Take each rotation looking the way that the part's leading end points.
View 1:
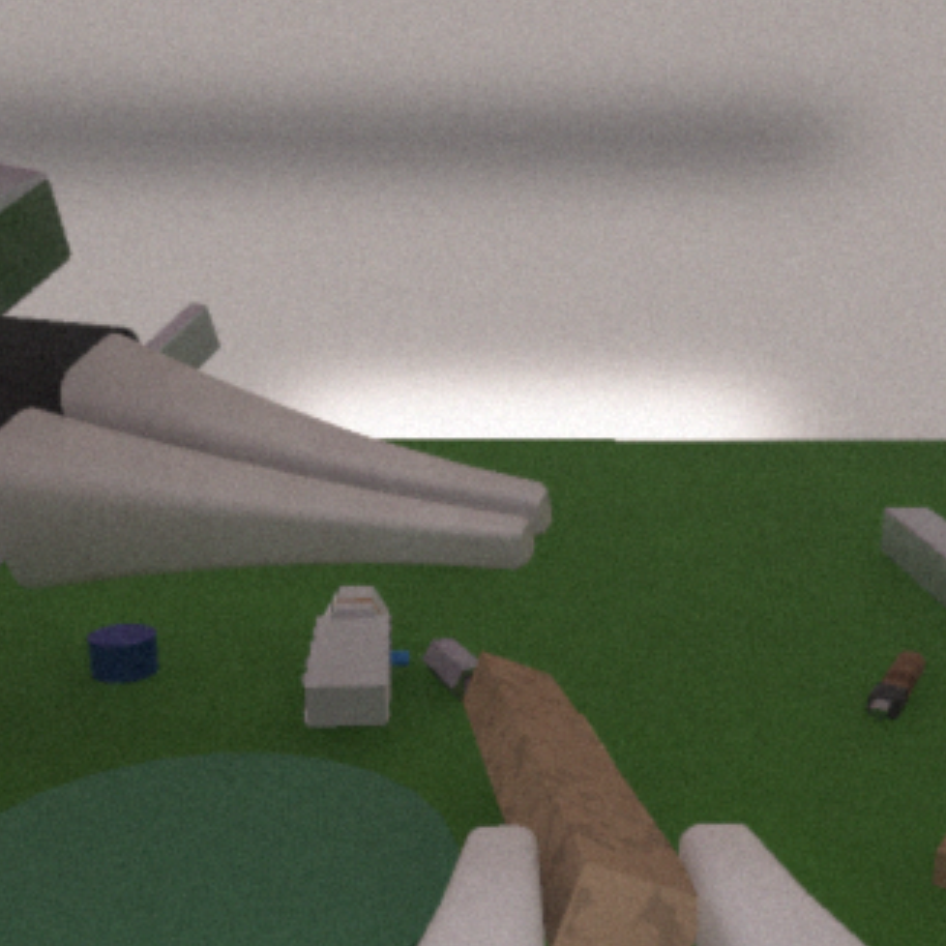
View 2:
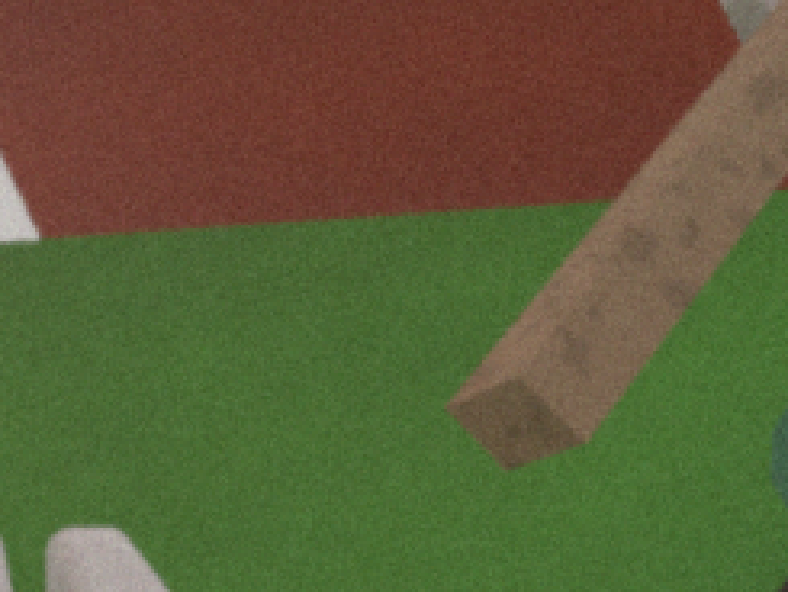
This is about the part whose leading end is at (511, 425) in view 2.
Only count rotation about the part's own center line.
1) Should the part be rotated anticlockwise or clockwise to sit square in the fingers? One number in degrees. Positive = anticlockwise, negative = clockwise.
21
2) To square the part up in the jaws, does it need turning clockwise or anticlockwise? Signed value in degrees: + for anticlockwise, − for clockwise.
21
